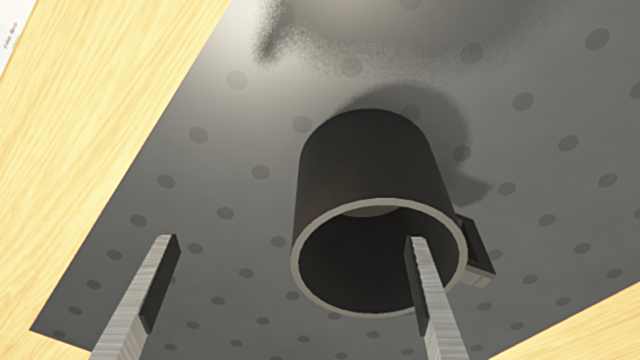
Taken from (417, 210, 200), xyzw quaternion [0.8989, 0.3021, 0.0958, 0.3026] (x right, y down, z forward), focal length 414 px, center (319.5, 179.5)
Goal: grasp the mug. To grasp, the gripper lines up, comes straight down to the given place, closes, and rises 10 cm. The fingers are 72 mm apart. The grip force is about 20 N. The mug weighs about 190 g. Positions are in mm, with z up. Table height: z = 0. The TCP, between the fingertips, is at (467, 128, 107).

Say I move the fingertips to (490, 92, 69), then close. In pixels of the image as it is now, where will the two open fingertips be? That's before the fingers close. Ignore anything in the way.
(216, 247) and (374, 248)

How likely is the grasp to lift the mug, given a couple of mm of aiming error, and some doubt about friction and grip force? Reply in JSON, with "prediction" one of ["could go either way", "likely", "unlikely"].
{"prediction": "likely"}
